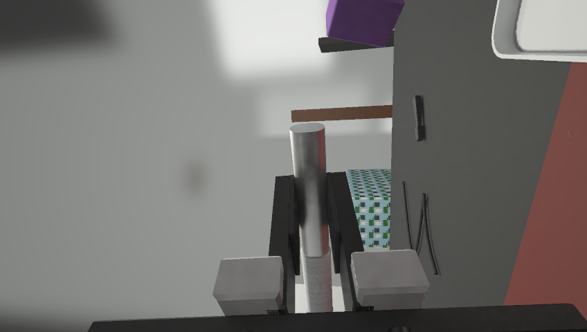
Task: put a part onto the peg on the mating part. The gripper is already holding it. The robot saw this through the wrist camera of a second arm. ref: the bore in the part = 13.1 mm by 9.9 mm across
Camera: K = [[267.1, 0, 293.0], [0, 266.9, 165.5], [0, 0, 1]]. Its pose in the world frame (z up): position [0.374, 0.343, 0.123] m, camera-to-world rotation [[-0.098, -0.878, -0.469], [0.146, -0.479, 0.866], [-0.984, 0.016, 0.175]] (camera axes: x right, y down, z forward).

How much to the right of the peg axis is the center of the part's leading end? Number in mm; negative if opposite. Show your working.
Leading end at (354, 30), peg at (307, 127)
Gap along the axis ≈ 28.5 mm
Pushed straight on, it lands at (352, 122)
Its miss has a component of 45.9 px to the right
Scale that way ≈ 2.93 px/mm
Offset = 45.9 / 2.93 = 15.7 mm
Answer: 15.7

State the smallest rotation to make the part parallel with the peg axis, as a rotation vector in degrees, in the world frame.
[0, -18, 24]

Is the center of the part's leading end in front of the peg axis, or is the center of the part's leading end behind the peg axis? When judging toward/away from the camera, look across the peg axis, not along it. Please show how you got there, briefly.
Leading end at (354, 30), peg at (307, 127)
Gap along the axis ≈ 28.5 mm
Pushed straight on, it lands at (352, 122)
Its miss has a component of 2.7 px away from the viewer
Scale that way ≈ 1.0 px/mm
Offset = 2.7 / 1.0 = 2.7 mm
Answer: Behind

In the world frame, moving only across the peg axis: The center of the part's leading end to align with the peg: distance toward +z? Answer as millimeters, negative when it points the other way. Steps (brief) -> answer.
Move to the right ≈ -15.7 mm, along [-0.01, 0.04, -1.00]
Move away from the viewer ≈ -2.7 mm, along [0.00, 1.00, 0.04]
z: -15.7 × -1.0 + -2.7 × 0.04 = 15.6 mm
Answer: 15.6

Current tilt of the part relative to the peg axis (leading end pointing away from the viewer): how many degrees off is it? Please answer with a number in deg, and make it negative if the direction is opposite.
25

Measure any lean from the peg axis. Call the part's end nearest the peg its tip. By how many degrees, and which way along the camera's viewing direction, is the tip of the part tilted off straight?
25° away from the camera

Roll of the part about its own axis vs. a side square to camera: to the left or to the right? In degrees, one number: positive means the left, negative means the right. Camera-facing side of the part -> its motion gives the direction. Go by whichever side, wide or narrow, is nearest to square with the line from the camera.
-14

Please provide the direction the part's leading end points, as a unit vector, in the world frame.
[-0.87, 0.40, 0.31]

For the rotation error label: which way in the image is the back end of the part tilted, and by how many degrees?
Right, 16°

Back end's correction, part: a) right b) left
b

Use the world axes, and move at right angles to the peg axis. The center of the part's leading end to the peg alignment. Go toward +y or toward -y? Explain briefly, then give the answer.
Move to the right ≈ -15.7 mm, along [-0.01, 0.04, -1.00]
Move away from the viewer ≈ -2.7 mm, along [0.00, 1.00, 0.04]
y: -15.7 × 0.04 + -2.7 × 1.0 = -3.3 mm
Answer: -y

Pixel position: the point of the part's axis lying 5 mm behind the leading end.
(360, 12)

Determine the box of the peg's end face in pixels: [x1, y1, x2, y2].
[289, 122, 324, 132]

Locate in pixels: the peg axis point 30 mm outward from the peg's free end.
(300, 30)

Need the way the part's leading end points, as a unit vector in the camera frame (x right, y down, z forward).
[-0.16, 0.58, 0.80]

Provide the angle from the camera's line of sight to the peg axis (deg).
70°

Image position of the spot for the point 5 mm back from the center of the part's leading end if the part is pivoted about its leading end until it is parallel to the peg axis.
(354, 10)
